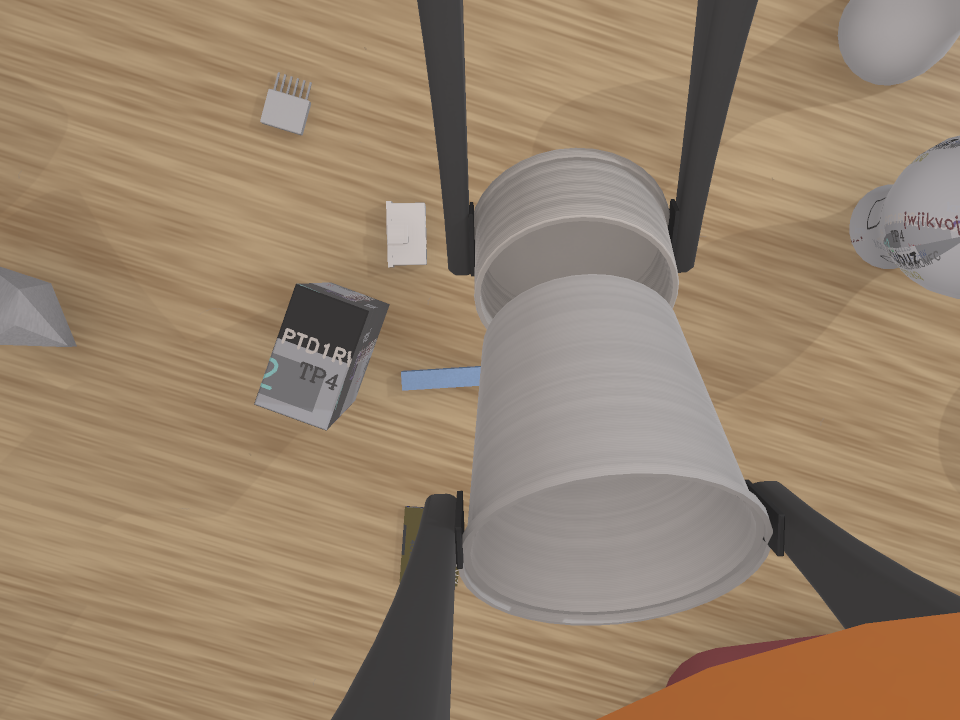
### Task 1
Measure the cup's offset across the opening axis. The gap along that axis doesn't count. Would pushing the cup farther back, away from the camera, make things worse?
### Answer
No
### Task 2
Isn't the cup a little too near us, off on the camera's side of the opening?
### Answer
Yes
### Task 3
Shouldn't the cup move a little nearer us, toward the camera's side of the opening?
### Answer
No
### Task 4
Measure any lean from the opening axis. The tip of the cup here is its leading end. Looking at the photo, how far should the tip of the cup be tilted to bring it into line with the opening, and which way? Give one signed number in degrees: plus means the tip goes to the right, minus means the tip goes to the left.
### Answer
2°
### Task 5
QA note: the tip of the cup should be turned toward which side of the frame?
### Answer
Right
